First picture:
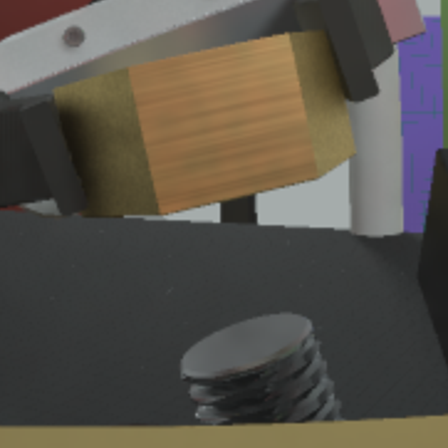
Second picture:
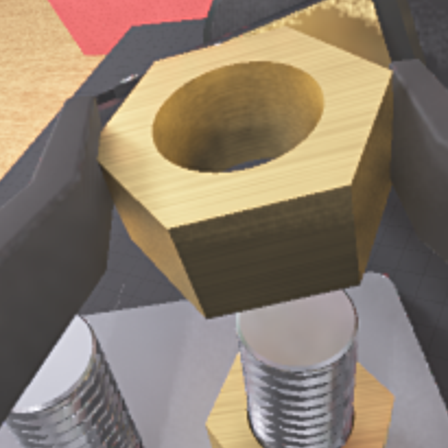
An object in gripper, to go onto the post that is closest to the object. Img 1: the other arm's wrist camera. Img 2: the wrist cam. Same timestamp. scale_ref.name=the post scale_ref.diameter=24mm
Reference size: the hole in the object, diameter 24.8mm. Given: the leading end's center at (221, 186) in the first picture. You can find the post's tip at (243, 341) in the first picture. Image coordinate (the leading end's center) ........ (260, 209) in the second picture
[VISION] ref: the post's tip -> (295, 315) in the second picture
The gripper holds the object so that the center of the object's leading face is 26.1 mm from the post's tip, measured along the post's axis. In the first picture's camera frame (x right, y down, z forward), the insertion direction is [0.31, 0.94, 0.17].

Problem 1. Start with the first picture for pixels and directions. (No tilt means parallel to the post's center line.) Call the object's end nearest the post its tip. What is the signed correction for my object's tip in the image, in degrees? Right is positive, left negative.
6.4°
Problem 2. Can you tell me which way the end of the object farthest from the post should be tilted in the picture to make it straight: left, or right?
Left
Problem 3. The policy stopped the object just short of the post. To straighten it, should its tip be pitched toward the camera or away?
Its tip should be pitched away from the camera.
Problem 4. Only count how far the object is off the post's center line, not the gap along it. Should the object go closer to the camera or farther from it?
Farther
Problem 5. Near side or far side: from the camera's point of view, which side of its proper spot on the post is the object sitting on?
Near side
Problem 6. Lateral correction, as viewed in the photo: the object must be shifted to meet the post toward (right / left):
Left
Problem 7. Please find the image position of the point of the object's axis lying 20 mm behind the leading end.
(194, 60)
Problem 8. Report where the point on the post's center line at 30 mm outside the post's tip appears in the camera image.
(183, 170)
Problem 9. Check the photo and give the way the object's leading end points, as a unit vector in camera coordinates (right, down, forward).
[0.21, 0.97, 0.12]
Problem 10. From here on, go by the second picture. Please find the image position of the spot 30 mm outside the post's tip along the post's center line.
(291, 201)
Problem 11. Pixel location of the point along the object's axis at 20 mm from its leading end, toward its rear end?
(235, 114)
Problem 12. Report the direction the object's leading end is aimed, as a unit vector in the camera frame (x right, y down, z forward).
[0.24, 0.69, 0.69]
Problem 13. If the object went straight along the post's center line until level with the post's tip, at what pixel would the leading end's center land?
(268, 305)
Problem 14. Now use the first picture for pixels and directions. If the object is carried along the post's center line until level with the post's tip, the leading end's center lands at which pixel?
(273, 337)
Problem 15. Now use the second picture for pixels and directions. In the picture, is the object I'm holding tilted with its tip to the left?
No
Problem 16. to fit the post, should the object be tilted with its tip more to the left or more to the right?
left
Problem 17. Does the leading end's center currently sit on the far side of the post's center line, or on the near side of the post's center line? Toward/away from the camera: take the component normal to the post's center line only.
Far side
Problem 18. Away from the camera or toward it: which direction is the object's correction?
Toward the camera.
